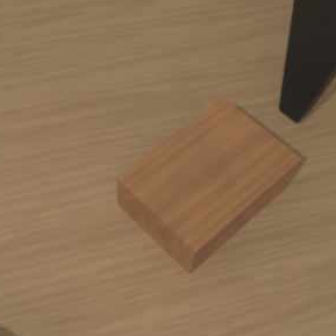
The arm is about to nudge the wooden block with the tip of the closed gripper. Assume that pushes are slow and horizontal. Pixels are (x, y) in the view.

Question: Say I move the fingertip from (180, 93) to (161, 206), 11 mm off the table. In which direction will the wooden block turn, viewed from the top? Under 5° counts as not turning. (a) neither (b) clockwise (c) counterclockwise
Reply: c
